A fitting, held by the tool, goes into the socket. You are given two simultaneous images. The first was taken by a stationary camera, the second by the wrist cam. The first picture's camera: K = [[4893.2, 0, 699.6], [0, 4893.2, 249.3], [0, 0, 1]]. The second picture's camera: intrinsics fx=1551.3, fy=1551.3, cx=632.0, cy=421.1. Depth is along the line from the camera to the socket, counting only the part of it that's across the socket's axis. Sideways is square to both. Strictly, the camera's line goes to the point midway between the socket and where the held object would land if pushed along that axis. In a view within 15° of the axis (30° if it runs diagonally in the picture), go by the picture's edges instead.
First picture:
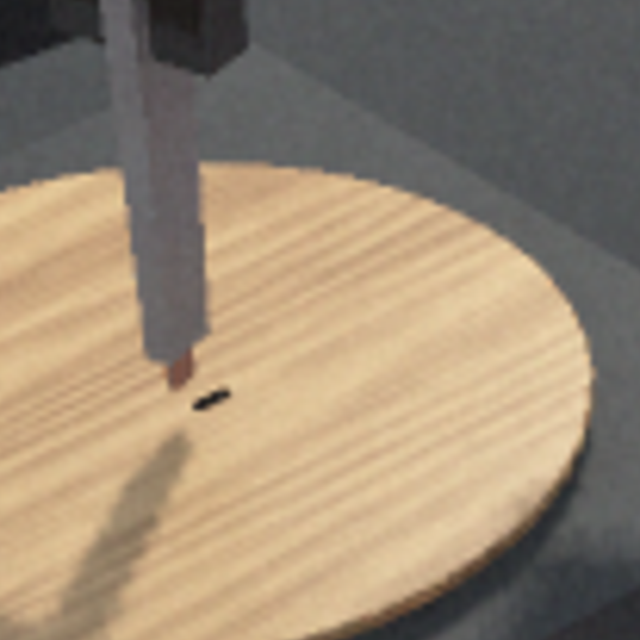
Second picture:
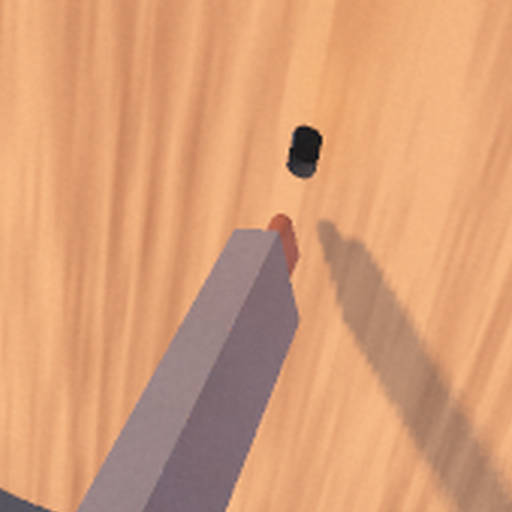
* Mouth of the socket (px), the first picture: x=212, y=399
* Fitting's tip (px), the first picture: x=181, y=381
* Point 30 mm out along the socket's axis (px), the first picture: x=192, y=216
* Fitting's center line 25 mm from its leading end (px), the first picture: x=166, y=221
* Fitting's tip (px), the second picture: x=286, y=237
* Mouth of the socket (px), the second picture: x=304, y=152
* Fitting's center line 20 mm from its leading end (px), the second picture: x=215, y=388
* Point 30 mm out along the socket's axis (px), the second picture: x=210, y=394
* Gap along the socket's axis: 5.9 mm
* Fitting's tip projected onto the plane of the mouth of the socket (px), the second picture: x=301, y=195
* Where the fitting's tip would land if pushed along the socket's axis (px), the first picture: x=185, y=416
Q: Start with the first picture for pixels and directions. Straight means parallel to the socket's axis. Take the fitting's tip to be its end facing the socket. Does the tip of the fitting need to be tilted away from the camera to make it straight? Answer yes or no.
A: yes
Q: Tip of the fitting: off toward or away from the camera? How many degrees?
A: Toward, 4°
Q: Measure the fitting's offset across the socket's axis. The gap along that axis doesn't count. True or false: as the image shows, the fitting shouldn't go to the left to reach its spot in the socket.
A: True
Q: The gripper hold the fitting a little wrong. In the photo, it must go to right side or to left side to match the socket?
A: Right side
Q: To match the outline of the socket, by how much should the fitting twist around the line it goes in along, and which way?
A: Clockwise, 20°.
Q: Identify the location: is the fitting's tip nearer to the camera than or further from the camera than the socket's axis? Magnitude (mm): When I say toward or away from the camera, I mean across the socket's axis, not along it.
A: 3.3 mm nearer
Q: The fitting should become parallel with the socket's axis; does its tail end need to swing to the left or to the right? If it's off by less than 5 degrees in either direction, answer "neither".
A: neither
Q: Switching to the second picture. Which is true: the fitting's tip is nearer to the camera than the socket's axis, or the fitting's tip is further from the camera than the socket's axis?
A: Further
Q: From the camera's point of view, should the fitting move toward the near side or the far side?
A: Toward the near side.
